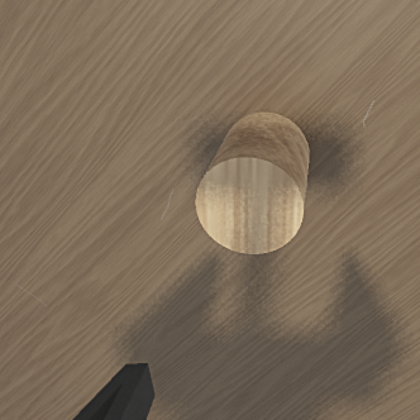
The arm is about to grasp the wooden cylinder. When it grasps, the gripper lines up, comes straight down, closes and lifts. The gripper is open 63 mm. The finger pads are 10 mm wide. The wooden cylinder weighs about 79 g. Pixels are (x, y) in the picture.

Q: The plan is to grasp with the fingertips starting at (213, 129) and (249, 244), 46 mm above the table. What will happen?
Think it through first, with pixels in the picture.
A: Way in: clear.
The fingers overlap it by 25 mm from their tips.
Width at the pads: 46 mm
Once gripped, the pads press on it about 15° from head-on.
Weight: about 79 g
Center of mass: (259, 178), 13 mm horizontally from the middle of where it's gripped
The pads can hold that.
Answer: It's held firmly, and lifts cleanly.
